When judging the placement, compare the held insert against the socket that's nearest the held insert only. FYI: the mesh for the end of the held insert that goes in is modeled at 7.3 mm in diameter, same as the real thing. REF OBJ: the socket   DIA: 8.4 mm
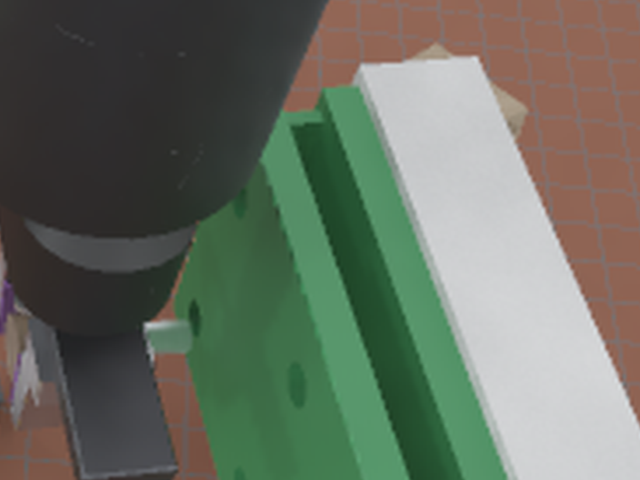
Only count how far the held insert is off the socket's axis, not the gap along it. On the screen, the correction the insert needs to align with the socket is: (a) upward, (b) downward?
(a) upward
